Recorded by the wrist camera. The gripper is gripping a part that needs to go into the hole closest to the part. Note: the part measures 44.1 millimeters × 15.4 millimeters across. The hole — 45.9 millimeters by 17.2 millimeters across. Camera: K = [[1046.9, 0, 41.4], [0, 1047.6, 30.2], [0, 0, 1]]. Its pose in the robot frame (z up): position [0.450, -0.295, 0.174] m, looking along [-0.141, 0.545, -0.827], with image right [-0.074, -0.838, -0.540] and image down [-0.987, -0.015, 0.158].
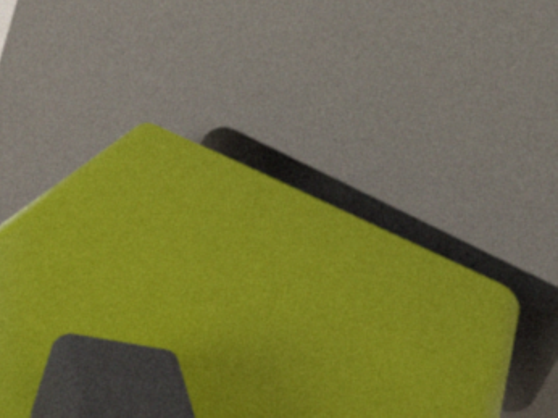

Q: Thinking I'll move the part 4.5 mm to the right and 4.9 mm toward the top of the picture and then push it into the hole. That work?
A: Not yet. That move goes the wrong way. Shift the part 4.5 mm to the right and 4.9 mm toward the bottom of the picture. Then push it straight in.

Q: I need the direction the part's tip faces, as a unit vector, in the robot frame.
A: [0.05, 0.08, -1.00]

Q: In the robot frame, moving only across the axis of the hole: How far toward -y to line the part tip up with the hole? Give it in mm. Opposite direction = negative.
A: 3.9

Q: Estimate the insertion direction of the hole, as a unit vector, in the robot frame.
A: [0.03, 0.06, -1.00]

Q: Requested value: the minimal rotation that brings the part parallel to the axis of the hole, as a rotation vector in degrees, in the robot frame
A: [-1, 1, 0]

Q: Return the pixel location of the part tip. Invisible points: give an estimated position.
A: [294, 256]

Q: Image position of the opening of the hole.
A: [358, 263]

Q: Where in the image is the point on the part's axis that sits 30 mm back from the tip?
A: [202, 394]

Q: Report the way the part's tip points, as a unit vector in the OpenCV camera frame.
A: [0.47, -0.21, 0.86]

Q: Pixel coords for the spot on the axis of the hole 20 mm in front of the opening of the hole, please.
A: [315, 336]

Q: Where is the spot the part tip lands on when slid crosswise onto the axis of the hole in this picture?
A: [333, 306]

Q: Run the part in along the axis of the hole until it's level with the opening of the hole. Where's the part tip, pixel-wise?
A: [323, 218]

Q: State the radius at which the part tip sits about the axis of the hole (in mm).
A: 6.6 mm
